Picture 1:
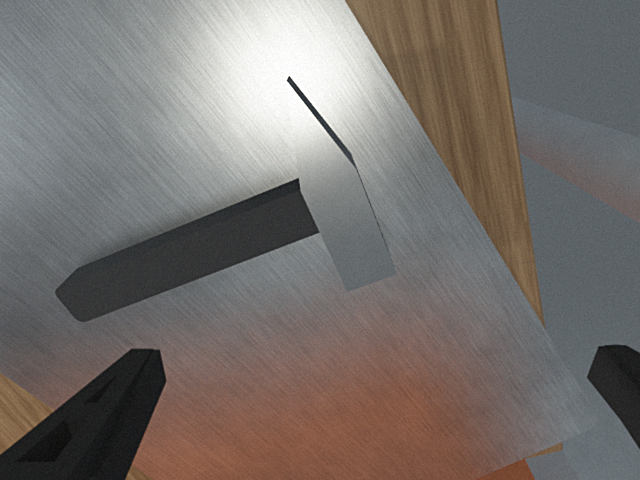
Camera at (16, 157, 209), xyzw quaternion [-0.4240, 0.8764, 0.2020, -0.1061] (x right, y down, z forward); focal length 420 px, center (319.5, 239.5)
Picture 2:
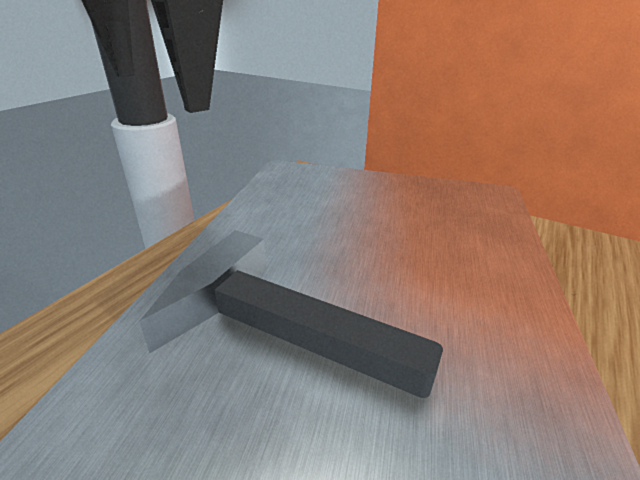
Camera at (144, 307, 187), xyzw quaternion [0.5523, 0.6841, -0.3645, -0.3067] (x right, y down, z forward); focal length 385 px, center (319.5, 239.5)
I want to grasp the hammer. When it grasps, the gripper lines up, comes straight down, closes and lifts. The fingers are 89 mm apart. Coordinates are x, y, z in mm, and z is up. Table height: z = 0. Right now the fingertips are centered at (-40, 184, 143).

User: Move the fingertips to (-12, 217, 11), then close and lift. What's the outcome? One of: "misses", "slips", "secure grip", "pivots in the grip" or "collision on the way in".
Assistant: collision on the way in

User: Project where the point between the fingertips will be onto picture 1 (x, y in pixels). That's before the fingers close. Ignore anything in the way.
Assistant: (253, 168)

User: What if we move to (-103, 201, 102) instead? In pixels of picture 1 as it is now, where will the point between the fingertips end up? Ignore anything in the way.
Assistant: (422, 408)

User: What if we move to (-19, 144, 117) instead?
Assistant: (460, 133)

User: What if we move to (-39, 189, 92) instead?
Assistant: (342, 254)
